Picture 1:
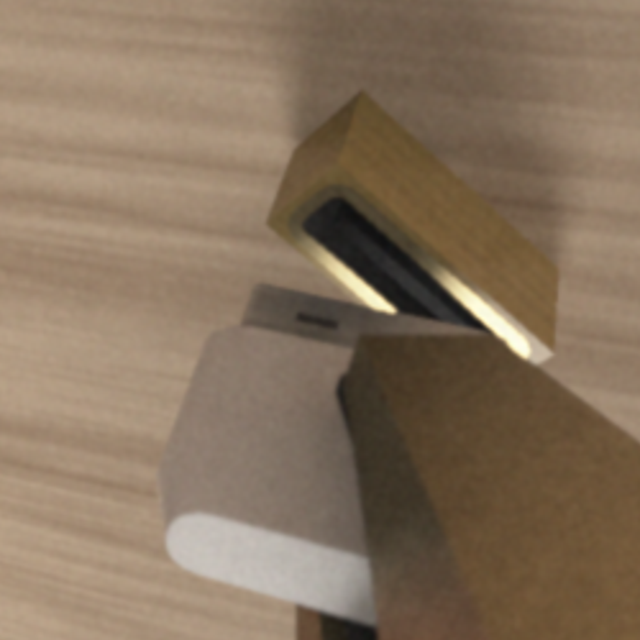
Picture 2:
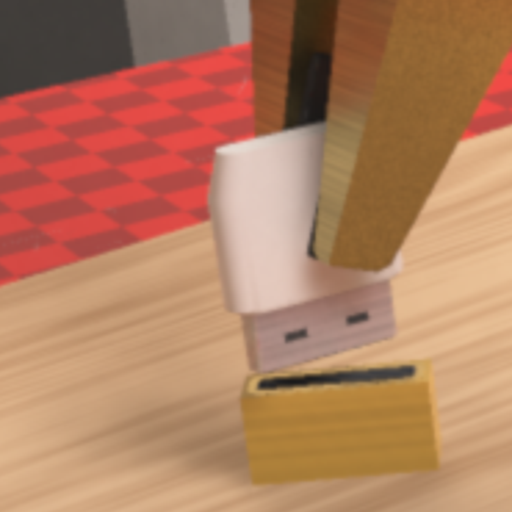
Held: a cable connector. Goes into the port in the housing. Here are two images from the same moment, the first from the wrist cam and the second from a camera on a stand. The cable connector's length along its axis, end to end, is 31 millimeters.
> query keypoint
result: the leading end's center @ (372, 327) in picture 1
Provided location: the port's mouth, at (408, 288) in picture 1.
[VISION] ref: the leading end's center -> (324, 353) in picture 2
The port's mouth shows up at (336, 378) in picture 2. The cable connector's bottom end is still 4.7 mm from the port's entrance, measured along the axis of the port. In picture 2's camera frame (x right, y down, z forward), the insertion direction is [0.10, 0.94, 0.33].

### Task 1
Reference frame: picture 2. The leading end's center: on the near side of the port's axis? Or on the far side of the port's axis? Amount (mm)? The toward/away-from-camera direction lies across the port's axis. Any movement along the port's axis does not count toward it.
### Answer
2.1 mm to the near side
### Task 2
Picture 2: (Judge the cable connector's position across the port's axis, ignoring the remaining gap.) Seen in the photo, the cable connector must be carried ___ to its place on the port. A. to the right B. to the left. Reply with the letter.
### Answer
A
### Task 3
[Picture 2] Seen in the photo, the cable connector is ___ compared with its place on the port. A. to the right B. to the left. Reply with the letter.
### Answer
B
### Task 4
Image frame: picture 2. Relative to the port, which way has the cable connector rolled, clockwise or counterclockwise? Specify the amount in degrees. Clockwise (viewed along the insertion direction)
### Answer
33° counterclockwise
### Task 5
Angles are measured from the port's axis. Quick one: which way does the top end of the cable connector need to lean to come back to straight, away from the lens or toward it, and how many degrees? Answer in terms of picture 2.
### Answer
Toward the lens, 4°
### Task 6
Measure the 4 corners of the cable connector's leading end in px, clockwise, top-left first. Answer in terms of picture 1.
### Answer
(254, 279), (512, 336), (494, 376), (245, 318)
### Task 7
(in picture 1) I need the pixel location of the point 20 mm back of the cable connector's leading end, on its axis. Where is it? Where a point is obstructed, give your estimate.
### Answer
(345, 477)
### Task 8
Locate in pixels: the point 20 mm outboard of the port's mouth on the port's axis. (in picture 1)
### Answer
(375, 440)
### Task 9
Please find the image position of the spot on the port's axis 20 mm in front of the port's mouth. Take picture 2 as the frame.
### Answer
(318, 241)
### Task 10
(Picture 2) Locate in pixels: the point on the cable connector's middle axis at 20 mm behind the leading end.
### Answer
(303, 211)
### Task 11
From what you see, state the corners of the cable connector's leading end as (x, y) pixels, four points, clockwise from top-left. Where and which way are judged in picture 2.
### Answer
(246, 369), (385, 331), (400, 336), (260, 375)
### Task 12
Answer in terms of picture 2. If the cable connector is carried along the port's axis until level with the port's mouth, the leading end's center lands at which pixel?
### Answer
(328, 384)
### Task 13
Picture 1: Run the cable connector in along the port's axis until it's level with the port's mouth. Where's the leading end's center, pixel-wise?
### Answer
(380, 295)
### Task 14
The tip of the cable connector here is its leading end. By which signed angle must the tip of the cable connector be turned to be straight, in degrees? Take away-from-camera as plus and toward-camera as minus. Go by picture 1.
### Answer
-4°
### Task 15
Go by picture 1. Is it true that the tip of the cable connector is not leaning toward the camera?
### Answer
Yes
